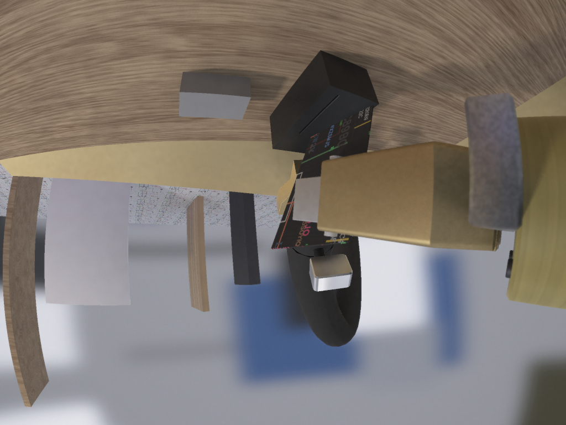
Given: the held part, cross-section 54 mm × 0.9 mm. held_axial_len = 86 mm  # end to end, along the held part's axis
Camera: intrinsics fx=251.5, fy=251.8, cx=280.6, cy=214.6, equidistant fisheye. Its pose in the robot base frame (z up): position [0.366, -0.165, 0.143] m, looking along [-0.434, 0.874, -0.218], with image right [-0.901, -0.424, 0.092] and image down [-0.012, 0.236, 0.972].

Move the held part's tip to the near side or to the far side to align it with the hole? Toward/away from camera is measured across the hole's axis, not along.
far side

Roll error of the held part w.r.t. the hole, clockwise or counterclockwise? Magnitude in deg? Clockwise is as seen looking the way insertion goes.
12 degrees clockwise

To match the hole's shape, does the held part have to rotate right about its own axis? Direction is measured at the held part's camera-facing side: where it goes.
no

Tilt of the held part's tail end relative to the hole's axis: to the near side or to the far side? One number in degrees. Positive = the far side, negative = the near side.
-18

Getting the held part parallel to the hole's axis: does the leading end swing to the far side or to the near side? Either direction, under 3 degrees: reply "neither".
near side

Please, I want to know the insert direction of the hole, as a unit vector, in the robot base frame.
[0.00, 0.00, -1.00]

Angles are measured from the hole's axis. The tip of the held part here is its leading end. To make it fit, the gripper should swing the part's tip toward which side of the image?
Left

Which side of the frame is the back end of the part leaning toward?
Left

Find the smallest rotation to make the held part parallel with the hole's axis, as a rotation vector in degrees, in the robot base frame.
[-1, -26, 0]

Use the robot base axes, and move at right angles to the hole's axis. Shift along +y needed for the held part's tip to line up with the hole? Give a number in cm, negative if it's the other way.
2.28

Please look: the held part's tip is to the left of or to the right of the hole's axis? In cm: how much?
1.45 cm right

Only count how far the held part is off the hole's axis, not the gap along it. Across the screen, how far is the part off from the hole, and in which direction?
14.5 mm to the right
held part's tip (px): [339, 122]
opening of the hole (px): [316, 116]
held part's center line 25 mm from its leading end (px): [332, 150]
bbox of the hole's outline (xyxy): [299, 96, 338, 133]
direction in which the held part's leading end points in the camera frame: [0.31, -0.86, 0.40]
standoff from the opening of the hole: 1.96 cm
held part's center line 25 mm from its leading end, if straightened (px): [346, 156]
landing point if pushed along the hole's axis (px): [333, 99]
